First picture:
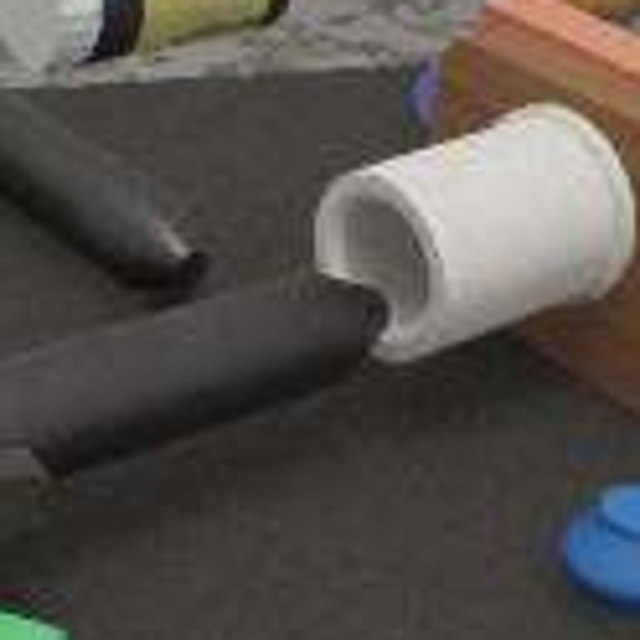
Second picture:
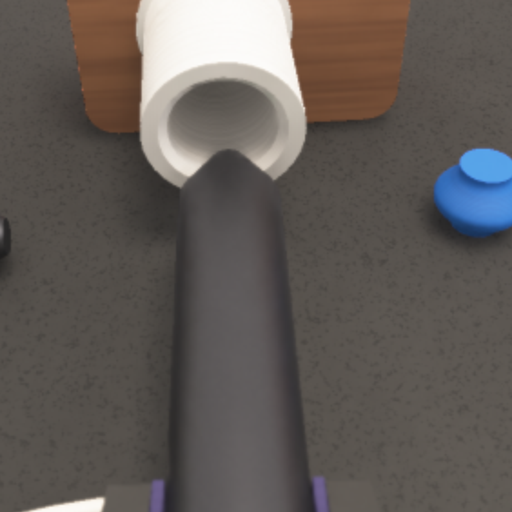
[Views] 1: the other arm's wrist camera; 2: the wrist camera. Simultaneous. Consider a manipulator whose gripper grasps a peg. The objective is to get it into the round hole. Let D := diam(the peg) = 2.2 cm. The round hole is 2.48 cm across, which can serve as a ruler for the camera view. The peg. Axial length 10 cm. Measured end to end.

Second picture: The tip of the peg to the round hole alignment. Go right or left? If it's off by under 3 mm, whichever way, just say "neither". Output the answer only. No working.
neither
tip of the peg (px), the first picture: (374, 310)
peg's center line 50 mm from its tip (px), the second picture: (233, 336)
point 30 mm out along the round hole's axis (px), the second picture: (231, 227)

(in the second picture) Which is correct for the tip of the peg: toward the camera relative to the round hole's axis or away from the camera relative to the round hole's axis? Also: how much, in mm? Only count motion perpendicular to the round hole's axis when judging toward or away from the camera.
away, 8.6 mm

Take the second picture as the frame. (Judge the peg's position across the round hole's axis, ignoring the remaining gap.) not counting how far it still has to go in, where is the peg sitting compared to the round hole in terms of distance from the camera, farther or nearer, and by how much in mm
farther, 8.6 mm
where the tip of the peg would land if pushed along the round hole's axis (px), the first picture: (376, 310)
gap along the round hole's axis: 0.3 mm
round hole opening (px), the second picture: (223, 133)
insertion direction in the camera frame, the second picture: [-0.04, -0.67, 0.74]
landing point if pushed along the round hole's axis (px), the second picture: (228, 163)
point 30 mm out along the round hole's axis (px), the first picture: (248, 313)
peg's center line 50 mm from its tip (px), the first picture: (149, 381)

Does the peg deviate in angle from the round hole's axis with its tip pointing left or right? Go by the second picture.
right
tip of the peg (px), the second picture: (228, 164)

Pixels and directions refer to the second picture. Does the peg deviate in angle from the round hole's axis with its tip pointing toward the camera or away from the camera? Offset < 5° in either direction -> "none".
none
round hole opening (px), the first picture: (377, 268)
